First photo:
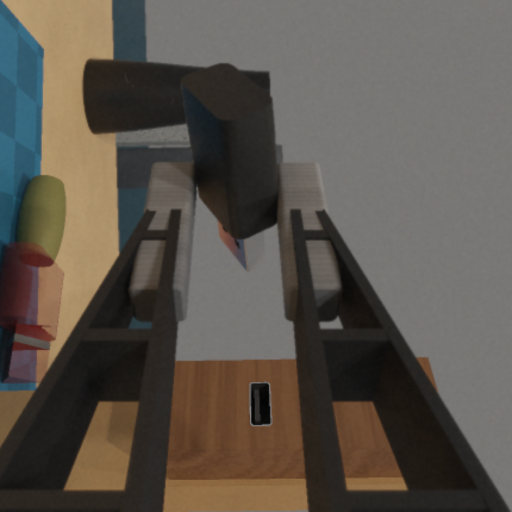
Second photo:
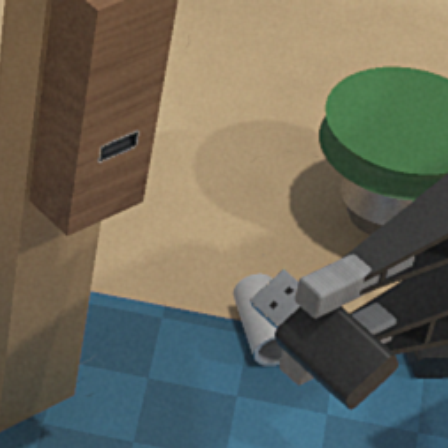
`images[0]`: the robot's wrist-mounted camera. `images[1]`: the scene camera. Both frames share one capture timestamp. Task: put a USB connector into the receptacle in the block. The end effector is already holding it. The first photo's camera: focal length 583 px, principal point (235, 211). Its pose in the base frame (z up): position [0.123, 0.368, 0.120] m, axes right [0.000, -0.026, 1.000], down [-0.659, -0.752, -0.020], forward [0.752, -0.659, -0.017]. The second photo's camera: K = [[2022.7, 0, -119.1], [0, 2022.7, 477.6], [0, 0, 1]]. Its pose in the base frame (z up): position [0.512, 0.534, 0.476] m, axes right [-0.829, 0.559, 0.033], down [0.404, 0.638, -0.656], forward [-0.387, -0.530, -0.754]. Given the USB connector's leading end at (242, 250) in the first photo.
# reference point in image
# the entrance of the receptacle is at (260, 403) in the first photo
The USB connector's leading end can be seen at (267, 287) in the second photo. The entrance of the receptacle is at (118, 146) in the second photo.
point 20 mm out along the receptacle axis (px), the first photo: (260, 361)
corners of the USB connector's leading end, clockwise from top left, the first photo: (219, 237), (237, 229), (266, 264), (247, 273)
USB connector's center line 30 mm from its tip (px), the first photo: (229, 132)
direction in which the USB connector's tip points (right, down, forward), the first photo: [0.08, 0.73, 0.68]
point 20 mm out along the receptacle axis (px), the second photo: (165, 187)
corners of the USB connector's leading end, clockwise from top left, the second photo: (248, 300), (283, 268), (286, 275), (252, 307)
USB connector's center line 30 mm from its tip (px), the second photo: (348, 361)
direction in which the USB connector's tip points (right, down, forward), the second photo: [-0.59, -0.66, 0.47]
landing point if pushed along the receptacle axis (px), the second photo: (119, 156)
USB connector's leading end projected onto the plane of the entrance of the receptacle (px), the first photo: (246, 407)

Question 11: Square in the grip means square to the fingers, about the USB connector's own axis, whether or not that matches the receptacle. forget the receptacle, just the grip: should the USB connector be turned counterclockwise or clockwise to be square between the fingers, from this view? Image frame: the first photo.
clockwise

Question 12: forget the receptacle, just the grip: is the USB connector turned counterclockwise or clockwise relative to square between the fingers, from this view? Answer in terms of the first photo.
counterclockwise

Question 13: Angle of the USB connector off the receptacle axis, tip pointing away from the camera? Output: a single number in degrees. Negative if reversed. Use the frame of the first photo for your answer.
2

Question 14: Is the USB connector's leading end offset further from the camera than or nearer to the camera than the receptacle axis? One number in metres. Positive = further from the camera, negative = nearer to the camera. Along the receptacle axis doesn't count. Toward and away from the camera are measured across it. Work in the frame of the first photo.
-0.0011

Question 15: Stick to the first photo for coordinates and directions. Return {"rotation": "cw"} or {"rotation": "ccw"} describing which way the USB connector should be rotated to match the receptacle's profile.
{"rotation": "cw"}

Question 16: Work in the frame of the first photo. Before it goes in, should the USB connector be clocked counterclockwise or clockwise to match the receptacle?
clockwise

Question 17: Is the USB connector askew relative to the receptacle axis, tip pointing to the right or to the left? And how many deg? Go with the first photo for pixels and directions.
right, 3 degrees

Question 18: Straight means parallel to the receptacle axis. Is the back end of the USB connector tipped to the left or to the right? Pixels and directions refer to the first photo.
left

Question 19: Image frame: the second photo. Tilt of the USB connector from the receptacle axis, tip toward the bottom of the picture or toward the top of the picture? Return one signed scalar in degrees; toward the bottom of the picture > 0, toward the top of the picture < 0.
0

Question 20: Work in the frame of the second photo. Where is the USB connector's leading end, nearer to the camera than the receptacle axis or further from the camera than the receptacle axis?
further

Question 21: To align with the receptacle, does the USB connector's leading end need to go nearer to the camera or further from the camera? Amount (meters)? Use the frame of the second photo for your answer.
nearer, 0.0036 m
